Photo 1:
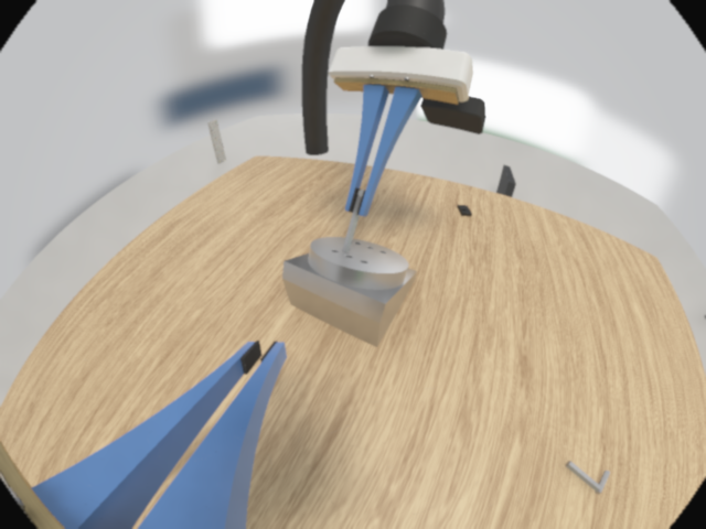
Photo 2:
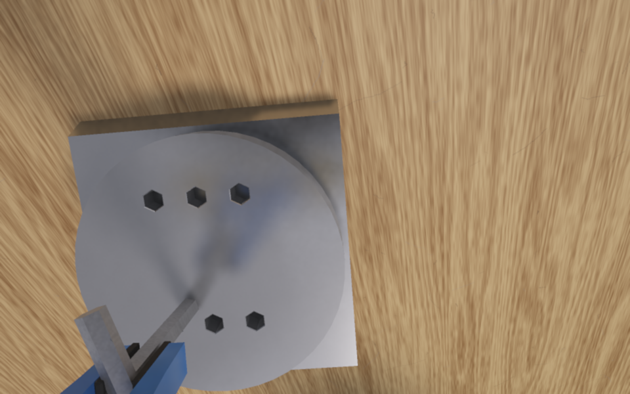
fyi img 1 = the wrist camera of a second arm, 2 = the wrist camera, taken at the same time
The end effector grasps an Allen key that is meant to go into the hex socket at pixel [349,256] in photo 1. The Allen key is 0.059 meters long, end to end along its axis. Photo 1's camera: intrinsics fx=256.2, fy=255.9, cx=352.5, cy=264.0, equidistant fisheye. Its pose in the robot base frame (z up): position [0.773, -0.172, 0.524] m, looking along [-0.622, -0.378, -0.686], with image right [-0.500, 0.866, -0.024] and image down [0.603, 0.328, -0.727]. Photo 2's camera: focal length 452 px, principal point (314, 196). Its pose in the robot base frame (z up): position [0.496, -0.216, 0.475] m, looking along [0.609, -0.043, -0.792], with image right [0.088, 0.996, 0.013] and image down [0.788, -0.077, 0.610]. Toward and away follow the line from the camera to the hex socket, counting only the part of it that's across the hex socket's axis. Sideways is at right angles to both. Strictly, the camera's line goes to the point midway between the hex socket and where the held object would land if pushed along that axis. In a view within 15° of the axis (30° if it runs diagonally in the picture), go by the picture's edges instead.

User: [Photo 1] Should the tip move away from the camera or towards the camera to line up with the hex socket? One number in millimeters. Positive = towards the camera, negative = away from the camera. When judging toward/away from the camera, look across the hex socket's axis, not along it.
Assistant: 10.0
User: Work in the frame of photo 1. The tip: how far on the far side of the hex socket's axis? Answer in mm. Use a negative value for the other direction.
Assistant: 10.0
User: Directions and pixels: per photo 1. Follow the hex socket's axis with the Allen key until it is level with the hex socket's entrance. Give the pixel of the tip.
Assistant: (345, 252)
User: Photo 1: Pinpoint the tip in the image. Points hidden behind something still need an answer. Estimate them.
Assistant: (345, 251)
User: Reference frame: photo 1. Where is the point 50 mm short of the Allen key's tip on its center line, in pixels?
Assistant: (360, 199)
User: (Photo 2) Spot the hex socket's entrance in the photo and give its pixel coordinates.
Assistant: (213, 324)
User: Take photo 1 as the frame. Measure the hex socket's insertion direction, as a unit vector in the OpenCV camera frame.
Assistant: [-0.20, 0.92, 0.34]
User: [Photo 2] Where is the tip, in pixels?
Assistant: (189, 307)
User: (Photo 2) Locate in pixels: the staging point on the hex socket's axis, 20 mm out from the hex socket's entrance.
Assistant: (198, 353)
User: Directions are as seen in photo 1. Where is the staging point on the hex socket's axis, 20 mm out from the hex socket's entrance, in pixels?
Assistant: (353, 234)
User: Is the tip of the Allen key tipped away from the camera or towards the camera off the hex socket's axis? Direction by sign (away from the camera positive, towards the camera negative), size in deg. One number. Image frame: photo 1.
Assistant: -5
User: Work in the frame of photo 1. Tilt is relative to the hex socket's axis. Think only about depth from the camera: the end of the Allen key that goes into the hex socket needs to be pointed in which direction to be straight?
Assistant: Away from the camera
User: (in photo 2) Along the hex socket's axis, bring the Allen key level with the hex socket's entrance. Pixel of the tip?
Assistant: (189, 306)
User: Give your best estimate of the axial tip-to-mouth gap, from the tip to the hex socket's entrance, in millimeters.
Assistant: 0.5 mm
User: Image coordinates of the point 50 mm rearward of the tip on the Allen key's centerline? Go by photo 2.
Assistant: (133, 375)
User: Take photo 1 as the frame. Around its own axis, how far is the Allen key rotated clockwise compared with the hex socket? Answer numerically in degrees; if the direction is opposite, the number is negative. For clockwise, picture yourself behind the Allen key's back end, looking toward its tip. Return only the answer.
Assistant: -17
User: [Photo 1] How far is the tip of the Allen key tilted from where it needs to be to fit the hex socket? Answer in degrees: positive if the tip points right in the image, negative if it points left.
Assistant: -4°
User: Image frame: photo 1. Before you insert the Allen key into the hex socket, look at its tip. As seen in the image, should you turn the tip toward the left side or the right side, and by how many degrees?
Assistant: The right side, 4 degrees
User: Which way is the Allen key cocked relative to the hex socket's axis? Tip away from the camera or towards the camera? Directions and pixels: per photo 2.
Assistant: away
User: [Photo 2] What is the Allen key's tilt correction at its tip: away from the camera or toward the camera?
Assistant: The tip needs 6° toward the camera.
